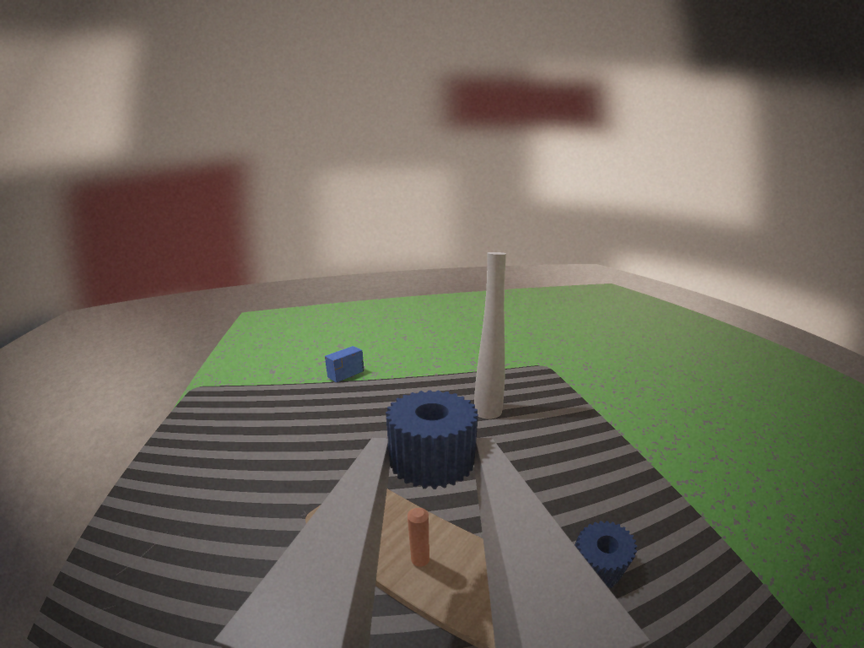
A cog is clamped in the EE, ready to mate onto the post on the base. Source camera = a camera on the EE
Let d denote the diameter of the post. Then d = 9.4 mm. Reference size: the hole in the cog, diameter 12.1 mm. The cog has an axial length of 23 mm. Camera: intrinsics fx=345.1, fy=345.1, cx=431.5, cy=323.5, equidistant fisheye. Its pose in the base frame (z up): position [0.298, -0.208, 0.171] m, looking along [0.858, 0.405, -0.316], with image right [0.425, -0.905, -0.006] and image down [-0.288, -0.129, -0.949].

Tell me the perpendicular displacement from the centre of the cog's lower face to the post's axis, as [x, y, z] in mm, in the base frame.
[-4.9, 4.7, 0.0]
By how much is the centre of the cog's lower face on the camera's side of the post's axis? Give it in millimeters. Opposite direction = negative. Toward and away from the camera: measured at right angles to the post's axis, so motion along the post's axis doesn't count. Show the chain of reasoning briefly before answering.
Leading end at [431, 460], post at [417, 512]
Gap along the axis ≈ 29.3 mm
Pushed straight on, it lands at [432, 508]
Its miss has a component of 3.7 px farther from the camera
Scale that way ≈ 1.65 px/mm
Offset = 3.7 / 1.65 = 2.2 mm
Answer: -2.2
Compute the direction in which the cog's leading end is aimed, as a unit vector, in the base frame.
[-0.03, -0.01, -1.00]
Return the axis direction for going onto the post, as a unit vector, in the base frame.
[0.00, 0.00, -1.00]
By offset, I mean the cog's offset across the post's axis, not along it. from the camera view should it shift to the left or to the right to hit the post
to the left
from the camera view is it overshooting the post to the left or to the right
to the right
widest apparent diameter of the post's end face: 12 px
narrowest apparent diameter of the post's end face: 9 px
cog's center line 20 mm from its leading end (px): [431, 418]
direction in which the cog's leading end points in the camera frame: [0.00, 0.96, 0.29]
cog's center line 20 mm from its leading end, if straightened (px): [431, 419]
